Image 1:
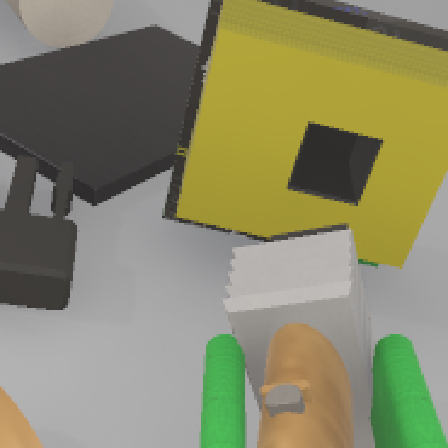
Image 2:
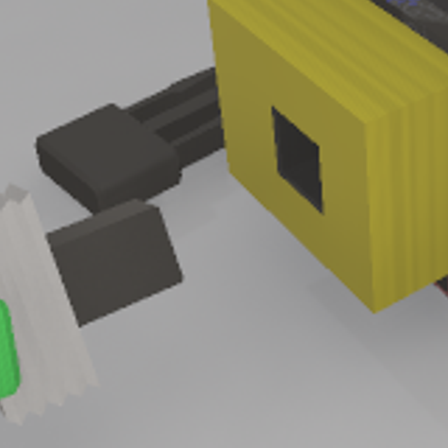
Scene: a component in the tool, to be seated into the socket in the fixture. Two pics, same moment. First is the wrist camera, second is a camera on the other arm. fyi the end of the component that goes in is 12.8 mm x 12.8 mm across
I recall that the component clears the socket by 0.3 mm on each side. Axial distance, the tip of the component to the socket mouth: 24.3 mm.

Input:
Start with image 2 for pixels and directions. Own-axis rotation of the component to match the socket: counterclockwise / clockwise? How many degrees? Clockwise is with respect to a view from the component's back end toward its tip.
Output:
Clockwise, 29°
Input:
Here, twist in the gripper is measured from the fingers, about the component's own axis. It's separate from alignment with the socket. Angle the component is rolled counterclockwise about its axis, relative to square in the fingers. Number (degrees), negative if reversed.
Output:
15
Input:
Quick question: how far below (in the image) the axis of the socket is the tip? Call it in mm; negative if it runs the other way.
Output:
3
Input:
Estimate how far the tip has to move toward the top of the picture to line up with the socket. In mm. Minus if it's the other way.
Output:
3
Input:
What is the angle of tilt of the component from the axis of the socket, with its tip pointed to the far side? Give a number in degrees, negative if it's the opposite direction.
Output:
-4
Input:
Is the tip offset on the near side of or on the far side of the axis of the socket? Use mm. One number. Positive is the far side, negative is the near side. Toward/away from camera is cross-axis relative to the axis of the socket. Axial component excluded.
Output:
6
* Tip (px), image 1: (316, 259)
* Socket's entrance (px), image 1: (333, 165)
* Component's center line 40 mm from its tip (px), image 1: (307, 435)
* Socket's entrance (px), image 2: (297, 160)
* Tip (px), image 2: (160, 238)
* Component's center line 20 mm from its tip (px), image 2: (37, 289)
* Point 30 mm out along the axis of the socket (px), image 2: (130, 233)
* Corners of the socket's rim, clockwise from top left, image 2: (273, 109), (316, 146), (321, 211), (279, 172)
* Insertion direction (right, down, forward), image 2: [0.78, -0.34, 0.53]
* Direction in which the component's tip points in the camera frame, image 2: [0.82, -0.32, 0.47]
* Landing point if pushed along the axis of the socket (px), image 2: (291, 179)
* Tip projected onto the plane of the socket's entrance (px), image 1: (310, 188)
